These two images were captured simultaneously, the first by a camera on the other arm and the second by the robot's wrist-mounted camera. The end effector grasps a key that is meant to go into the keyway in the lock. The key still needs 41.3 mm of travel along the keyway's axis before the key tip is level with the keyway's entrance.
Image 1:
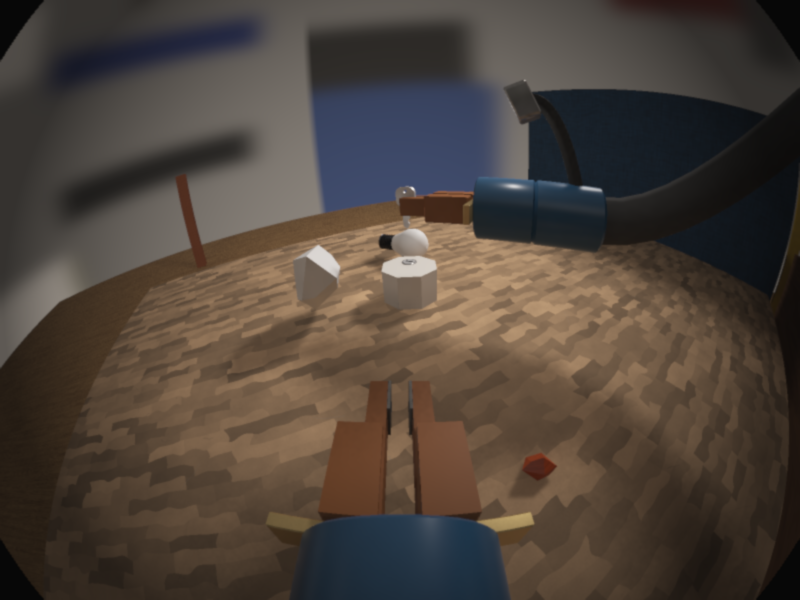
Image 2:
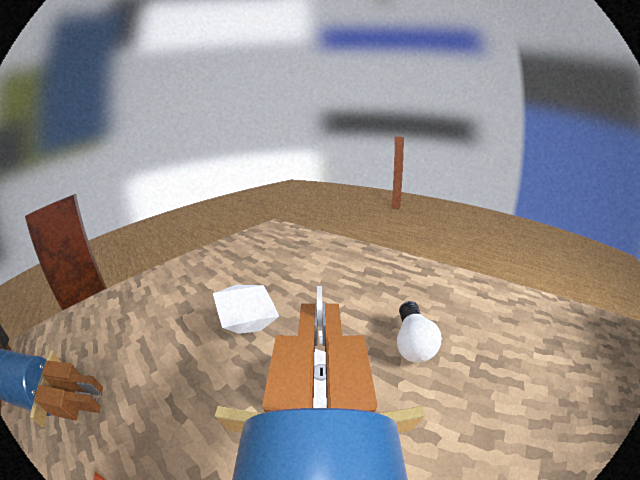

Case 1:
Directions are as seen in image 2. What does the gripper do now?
It's lined up and straight, so push it straight in.
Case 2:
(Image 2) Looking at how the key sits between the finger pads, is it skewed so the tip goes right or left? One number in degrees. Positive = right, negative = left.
1
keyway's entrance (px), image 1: (409, 261)
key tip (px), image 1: (407, 227)
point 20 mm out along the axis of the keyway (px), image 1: (408, 245)
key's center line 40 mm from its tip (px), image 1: (405, 193)
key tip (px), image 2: (320, 342)
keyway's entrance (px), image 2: (321, 371)
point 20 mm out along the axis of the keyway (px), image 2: (321, 358)
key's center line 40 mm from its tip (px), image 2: (319, 301)
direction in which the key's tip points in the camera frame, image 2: [0.02, 0.92, 0.40]
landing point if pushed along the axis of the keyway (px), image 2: (321, 371)
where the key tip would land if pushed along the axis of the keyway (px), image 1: (409, 261)
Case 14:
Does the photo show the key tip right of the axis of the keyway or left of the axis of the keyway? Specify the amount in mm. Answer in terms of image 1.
right, 0.2 mm
